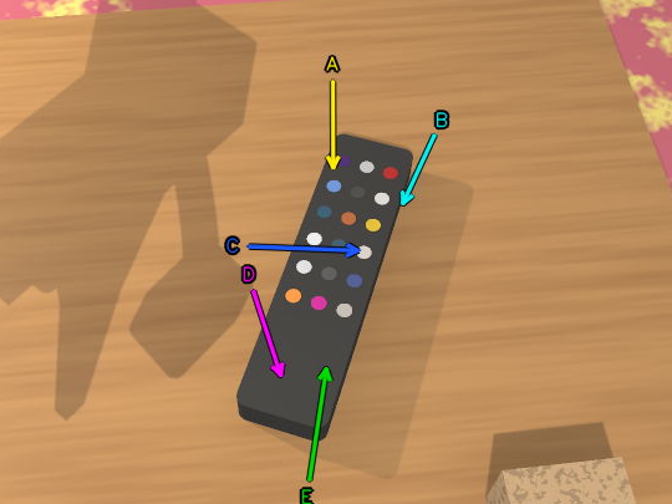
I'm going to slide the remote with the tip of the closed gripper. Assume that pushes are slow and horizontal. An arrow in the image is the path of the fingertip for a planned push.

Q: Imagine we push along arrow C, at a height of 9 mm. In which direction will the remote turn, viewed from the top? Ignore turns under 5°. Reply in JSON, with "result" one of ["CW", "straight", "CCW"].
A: {"result": "CW"}

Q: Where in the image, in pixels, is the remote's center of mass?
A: [330, 275]

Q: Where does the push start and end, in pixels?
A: From [249, 246] to [357, 250]
